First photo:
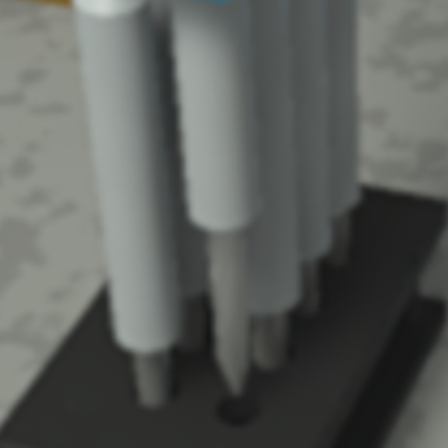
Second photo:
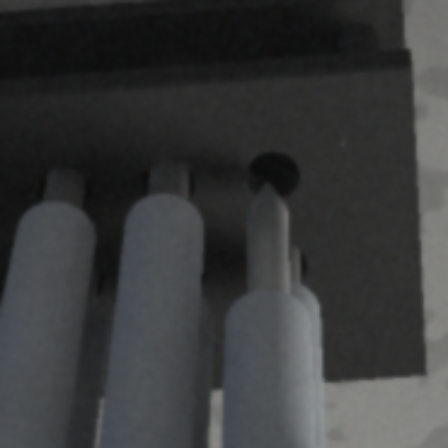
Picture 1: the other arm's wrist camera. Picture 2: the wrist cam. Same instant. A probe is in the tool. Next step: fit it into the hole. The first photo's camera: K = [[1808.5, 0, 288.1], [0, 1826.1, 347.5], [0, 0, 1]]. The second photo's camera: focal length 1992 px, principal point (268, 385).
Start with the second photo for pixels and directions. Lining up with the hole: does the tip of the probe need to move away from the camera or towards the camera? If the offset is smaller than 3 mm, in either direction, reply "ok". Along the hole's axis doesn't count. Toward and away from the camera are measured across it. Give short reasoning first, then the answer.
The second photo: leading end at (267, 185), hole at (272, 175)
The first photo: leading end at (238, 395), hole at (237, 409)
Let g be the gap along the axis, d the offset away from the second photo's camera, and s the offset to the right in the second photo
s ≈ -0.6 mm
In the second photo it looks 1.1 mm out along the axis: 0.47 g + 0.88 d = 1.1
In the first photo it looks 1.9 mm out along the axis: 0.75 g + 0.33 d - 0.58 s = 1.9
Solving: g = 2.0 mm, d = 0.2 mm
Answer: ok
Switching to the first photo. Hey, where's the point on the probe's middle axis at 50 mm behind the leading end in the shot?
(214, 69)
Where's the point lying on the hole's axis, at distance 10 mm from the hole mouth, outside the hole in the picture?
(233, 352)
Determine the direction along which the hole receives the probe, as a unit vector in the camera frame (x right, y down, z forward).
[0.04, 0.77, 0.64]
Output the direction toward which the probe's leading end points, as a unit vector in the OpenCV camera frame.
[0.04, 0.76, 0.64]
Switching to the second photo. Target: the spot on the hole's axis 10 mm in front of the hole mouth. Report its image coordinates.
(273, 218)
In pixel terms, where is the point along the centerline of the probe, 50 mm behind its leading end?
(268, 437)
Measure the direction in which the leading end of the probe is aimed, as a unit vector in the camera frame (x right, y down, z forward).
[0.00, -0.55, 0.83]
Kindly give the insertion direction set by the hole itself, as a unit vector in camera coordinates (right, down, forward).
[0.00, -0.56, 0.83]
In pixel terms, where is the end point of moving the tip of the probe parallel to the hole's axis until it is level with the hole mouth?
(267, 177)
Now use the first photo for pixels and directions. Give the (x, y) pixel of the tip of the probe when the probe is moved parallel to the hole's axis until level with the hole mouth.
(238, 406)
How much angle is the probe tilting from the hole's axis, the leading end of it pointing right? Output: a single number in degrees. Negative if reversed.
0
